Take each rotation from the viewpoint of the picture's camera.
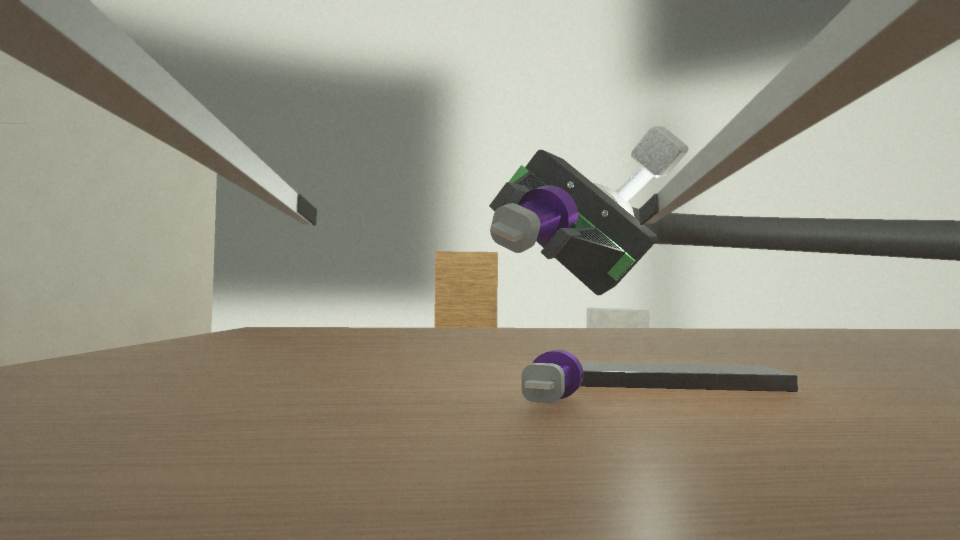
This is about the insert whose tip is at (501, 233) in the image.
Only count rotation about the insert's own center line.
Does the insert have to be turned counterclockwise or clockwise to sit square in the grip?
Clockwise
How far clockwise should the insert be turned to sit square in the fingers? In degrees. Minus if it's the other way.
18
